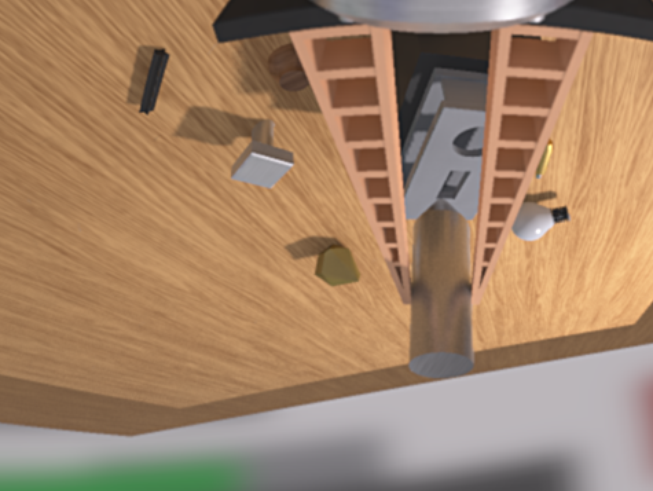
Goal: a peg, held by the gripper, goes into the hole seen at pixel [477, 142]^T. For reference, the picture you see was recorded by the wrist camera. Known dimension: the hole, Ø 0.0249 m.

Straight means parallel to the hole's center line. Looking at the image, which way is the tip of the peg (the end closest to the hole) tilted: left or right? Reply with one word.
right

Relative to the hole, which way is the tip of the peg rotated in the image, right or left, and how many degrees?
Right, 6.7 degrees

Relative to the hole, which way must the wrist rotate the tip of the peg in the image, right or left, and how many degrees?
Left, 6.7 degrees

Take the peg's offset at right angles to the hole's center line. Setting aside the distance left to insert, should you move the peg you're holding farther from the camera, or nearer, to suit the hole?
Farther

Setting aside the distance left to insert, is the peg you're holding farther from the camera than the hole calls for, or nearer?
Nearer

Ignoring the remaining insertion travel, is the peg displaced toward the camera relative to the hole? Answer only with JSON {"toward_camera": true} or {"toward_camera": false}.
{"toward_camera": true}

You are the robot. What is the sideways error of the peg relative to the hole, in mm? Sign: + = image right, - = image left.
-22 mm

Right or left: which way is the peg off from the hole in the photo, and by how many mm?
Left, 22 mm

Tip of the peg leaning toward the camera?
No

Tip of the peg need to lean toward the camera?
Yes
